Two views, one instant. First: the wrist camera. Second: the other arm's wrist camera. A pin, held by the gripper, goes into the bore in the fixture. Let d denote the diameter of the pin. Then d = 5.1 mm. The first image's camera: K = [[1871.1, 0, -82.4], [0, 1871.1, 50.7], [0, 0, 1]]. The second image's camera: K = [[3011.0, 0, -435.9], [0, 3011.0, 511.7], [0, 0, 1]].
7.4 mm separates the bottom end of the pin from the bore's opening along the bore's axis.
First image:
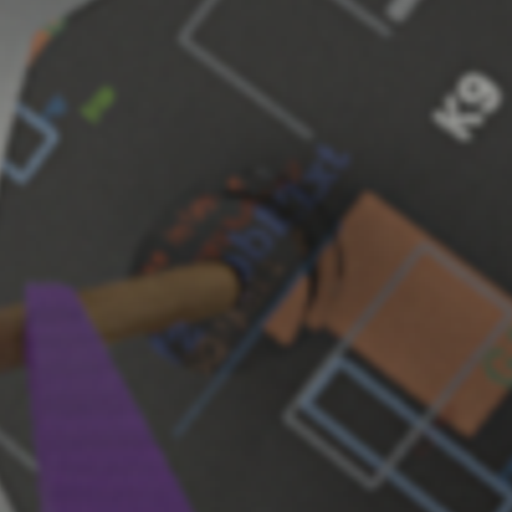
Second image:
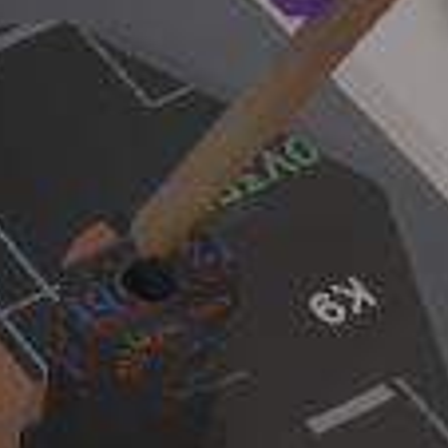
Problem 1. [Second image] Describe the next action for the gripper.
Swing the pin's rear end 21° left, pivoting on its tip. Shift the pin 1 mm right. Then guide it straight in.
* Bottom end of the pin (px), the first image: (214, 287)
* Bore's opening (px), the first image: (216, 286)
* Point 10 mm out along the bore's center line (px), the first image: (205, 294)
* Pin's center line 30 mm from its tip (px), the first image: (49, 328)
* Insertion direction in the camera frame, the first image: [0.26, 0.04, 0.96]
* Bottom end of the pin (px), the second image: (152, 233)
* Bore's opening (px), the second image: (151, 279)
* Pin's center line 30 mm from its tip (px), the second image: (307, 59)
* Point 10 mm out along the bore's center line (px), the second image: (162, 215)
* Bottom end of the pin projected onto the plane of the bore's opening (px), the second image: (144, 281)
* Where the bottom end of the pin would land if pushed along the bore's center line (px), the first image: (222, 281)
